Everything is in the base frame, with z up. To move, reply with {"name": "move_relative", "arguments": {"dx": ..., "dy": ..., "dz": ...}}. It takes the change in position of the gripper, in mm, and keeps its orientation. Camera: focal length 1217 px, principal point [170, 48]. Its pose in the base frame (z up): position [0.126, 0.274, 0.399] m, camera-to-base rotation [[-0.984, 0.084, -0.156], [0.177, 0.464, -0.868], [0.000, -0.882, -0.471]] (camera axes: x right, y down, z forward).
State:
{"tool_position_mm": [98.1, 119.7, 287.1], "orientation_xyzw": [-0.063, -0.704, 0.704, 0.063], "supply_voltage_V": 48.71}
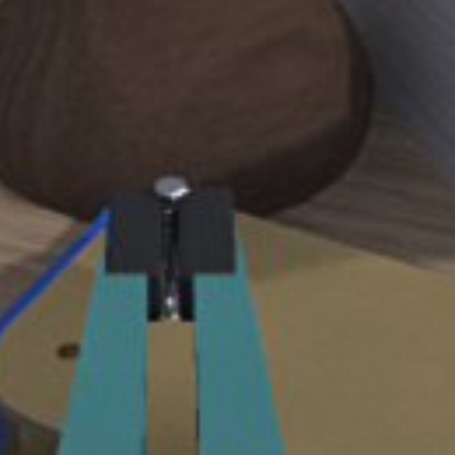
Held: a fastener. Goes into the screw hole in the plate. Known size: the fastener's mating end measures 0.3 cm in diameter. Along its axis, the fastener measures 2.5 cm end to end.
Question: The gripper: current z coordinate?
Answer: 287.1 mm
